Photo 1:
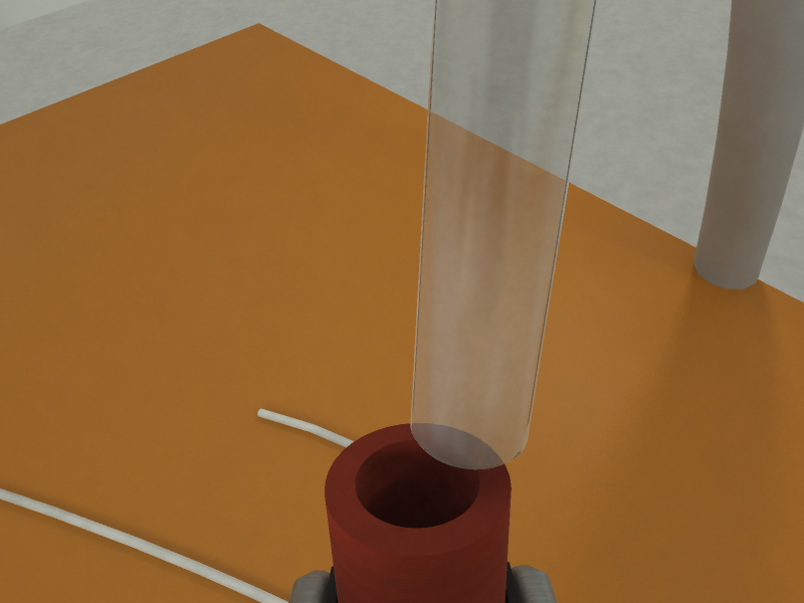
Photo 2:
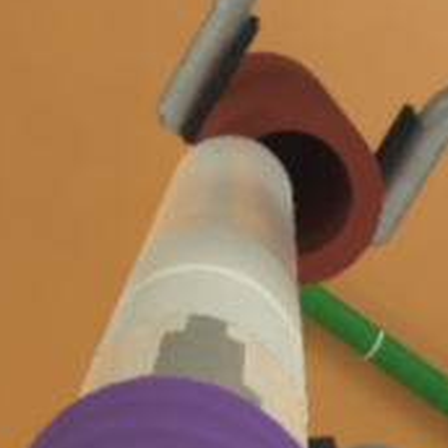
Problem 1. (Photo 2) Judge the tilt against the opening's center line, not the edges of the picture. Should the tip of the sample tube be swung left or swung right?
It should be swung left.

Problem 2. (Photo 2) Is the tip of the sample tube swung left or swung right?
It's swung right.

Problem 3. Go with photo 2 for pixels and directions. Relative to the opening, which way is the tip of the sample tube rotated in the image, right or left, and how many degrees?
Right, 4 degrees

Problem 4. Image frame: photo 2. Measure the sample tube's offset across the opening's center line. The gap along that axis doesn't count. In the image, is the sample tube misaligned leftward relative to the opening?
Yes

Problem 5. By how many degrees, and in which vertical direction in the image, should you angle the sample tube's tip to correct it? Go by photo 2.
2° up

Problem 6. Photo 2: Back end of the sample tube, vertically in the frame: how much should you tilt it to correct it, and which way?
2°, down

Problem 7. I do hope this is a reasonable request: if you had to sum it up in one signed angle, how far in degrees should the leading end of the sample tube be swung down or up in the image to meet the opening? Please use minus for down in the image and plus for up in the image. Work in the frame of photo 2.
+2°
